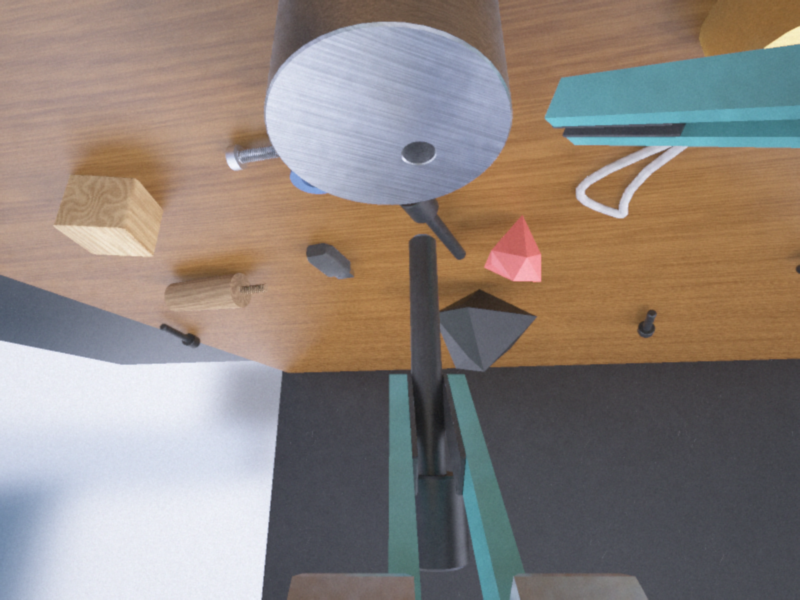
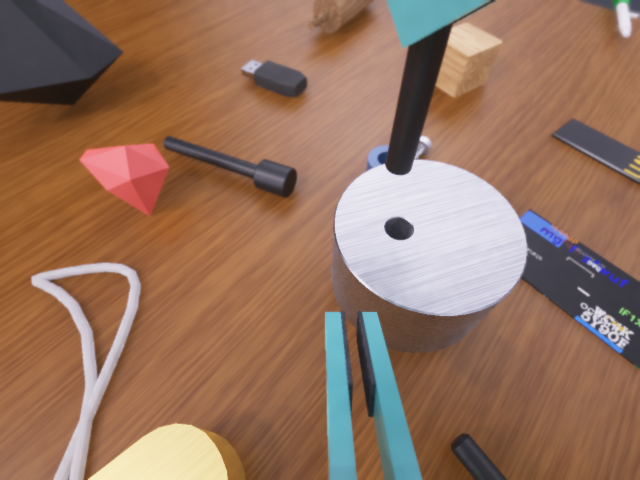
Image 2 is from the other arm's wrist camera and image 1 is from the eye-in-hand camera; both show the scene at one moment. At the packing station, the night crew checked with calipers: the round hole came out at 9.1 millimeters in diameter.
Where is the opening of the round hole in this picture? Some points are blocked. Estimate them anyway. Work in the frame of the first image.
[418, 153]

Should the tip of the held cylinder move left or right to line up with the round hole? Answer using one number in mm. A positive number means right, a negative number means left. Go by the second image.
5.0

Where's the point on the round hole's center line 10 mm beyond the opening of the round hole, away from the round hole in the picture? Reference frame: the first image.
[419, 185]

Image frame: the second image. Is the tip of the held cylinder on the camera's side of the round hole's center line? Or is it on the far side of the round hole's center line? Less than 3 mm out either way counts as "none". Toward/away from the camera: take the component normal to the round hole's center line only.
none

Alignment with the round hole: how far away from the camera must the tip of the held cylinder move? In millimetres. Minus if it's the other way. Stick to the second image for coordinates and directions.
-2.3

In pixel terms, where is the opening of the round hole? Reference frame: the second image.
[399, 228]

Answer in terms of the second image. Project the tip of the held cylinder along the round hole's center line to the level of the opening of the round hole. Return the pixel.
[385, 218]

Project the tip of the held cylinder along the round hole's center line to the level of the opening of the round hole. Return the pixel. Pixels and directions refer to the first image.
[420, 166]

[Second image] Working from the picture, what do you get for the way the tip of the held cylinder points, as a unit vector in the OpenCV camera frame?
[0.01, 0.56, 0.83]

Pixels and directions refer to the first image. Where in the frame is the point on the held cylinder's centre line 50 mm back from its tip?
[428, 440]

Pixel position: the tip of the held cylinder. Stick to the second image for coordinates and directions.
[397, 168]

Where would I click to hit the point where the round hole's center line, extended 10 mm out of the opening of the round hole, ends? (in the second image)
[405, 208]

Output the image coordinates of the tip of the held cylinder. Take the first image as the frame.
[422, 238]
